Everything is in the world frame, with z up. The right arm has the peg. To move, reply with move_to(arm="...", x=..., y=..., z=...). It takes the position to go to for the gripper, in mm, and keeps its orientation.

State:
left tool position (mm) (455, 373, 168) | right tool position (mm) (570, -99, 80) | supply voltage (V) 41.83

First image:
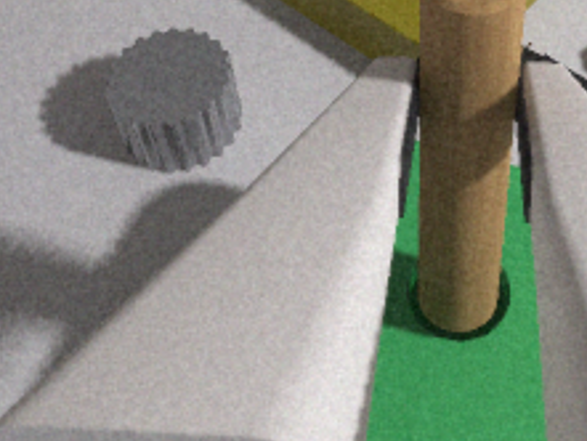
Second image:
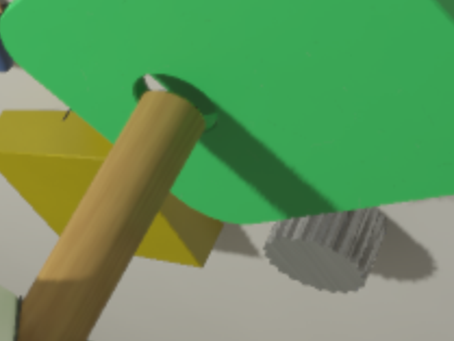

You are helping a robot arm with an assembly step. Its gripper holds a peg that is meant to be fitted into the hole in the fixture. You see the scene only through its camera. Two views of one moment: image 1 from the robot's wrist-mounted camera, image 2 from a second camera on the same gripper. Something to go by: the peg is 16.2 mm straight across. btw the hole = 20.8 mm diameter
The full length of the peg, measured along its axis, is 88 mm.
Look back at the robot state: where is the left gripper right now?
(455, 373, 168)
